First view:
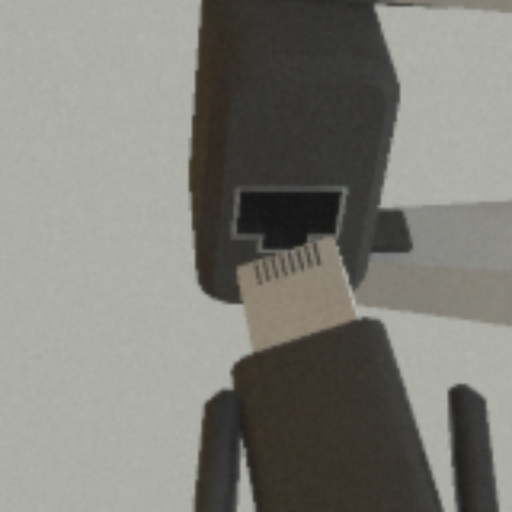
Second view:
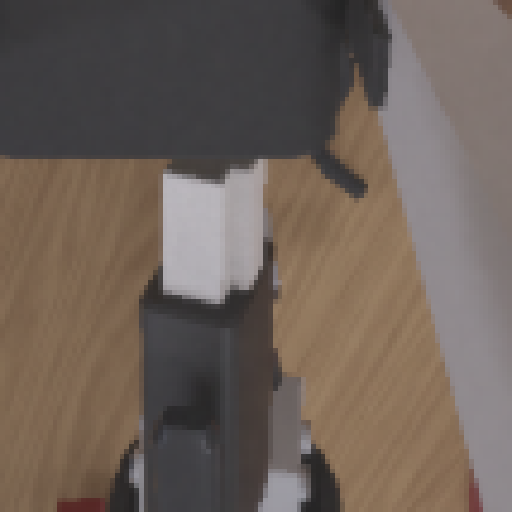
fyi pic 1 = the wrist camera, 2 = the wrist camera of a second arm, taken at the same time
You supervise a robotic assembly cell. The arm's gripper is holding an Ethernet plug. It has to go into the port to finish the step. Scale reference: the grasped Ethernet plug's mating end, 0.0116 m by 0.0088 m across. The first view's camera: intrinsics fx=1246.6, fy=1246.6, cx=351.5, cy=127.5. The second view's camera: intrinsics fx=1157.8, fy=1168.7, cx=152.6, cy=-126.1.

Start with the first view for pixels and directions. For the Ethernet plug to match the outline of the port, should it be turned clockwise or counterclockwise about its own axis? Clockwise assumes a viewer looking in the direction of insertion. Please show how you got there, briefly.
Across its tip, its midline runs from (243,285) to (339,253)
Matched to the port, that would run from (241,271) to (340,267)
So it's rolled about 21° counterclockwise
=> clockwise
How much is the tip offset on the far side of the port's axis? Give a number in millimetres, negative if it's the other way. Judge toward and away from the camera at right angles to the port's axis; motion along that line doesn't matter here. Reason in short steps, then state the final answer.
The first view: tip at (291,269), port at (288,212)
The second view: tip at (209,150), port at (171,108)
Let g be the gap along the axis, d the offset away from the first view's camera, and s the offset to the right in the first view
s ≈ -0.8 mm
In the first view it looks 6.5 mm out along the axis: 0.66 g + 0.75 d = 6.5
In the second view it looks 4.2 mm across the axis (right is positive): 0.98 d - 0.21 s = 4.2
Solving: g = 5.2 mm, d = 4.1 mm
=> 4.1
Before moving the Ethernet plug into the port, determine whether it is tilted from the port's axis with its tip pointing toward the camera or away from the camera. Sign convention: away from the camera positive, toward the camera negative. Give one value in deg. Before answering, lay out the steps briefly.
If it were straight, the Ethernet plug would be seen about 44° from end-on
It's seen about 46° from end-on
Its rear end leans 46 - 44 = 2° away from the camera, so its tip points toward the camera
=> -2
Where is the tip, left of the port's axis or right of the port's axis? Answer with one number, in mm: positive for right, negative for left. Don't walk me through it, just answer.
-0.8
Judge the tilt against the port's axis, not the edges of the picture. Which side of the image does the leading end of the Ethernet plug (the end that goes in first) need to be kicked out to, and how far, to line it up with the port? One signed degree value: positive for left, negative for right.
-3°
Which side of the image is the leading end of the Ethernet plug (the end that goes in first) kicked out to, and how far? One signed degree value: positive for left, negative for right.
3°
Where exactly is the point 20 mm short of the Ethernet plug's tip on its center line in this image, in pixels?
(324,404)
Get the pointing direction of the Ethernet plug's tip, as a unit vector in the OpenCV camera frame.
[-0.21, -0.61, 0.76]
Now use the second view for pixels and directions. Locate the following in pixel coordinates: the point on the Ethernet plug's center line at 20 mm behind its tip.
(209,305)
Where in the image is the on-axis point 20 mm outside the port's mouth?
(170,261)
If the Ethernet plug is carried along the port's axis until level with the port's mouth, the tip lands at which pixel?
(210,108)
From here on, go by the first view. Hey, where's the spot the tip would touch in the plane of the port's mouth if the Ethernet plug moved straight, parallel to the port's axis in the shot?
(286,239)
